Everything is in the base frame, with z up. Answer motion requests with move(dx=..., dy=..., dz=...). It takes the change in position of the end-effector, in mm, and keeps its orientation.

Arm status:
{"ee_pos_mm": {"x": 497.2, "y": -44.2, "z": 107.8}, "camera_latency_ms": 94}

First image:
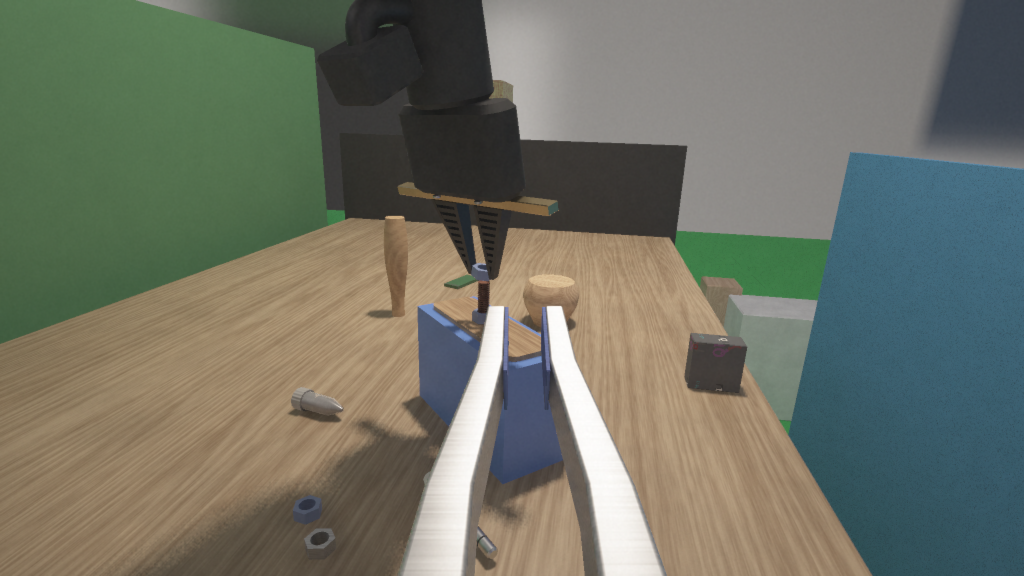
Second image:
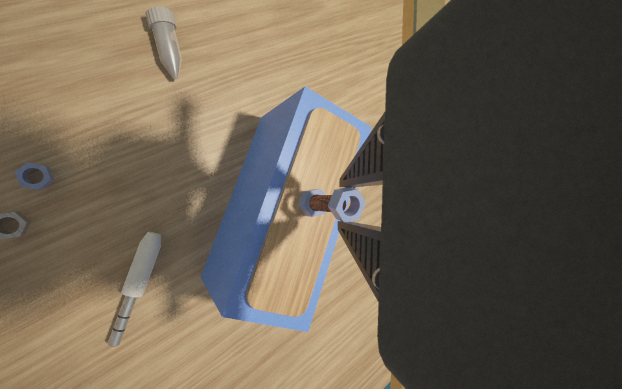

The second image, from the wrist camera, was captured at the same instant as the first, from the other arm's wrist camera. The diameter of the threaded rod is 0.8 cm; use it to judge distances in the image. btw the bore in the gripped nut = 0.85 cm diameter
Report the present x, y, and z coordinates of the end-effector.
{"x": 497.2, "y": -44.2, "z": 107.8}
